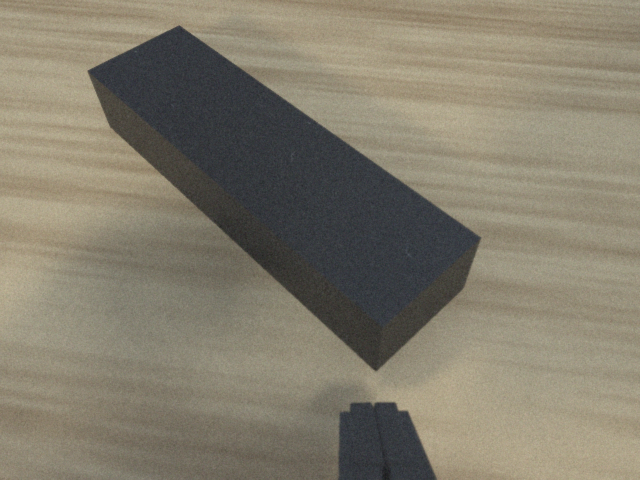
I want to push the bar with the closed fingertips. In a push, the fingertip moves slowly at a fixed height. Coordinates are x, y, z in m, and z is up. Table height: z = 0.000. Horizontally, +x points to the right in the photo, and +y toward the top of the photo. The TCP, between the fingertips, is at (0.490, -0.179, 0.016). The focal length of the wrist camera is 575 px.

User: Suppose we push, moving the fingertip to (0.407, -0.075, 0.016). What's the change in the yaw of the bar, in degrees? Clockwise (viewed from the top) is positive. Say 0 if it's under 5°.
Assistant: 0

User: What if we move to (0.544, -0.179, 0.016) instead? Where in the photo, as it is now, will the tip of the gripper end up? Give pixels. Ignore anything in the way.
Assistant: (630, 424)
